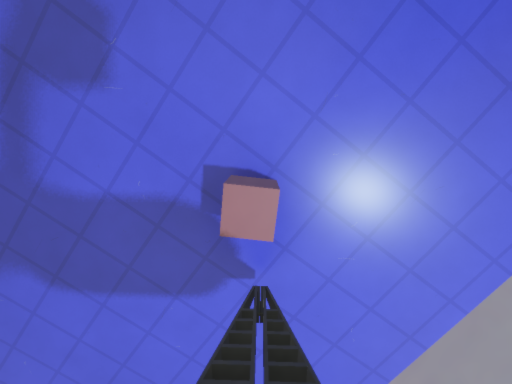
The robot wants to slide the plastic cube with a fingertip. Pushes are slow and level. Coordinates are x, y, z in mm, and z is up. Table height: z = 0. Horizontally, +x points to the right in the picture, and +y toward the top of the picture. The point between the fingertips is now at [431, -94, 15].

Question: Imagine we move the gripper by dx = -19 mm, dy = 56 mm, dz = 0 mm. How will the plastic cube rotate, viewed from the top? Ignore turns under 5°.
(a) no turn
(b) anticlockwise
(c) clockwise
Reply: c

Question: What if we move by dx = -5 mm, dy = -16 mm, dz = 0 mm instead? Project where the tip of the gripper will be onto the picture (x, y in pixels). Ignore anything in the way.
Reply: [253, 311]

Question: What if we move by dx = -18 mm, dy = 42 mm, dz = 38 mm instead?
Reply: [220, 262]
